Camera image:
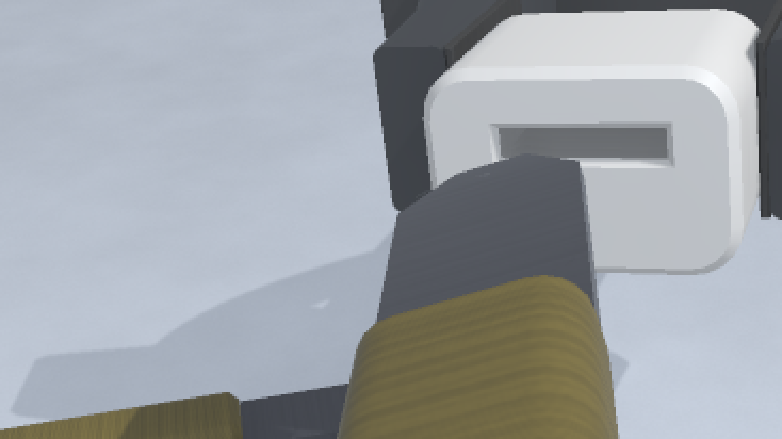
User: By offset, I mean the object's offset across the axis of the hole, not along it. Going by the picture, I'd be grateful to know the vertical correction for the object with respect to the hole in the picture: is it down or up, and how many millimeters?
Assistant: Down, 5.3 mm
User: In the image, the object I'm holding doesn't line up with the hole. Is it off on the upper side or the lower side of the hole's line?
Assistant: upper
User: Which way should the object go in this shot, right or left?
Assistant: It should go right.
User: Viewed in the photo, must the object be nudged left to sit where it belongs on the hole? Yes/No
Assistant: No
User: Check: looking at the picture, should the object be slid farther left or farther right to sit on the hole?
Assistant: Farther right
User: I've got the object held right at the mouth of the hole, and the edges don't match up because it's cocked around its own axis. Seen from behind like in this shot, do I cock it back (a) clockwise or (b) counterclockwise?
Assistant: a
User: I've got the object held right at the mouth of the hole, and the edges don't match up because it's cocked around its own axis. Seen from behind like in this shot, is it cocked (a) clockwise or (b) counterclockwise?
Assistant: b
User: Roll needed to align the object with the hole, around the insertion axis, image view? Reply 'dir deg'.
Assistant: cw 12
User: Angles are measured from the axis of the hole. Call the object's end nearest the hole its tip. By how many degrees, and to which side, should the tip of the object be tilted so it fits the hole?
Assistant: 16° to the right
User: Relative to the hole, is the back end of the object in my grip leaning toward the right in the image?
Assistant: Yes
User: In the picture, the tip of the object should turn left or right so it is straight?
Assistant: right
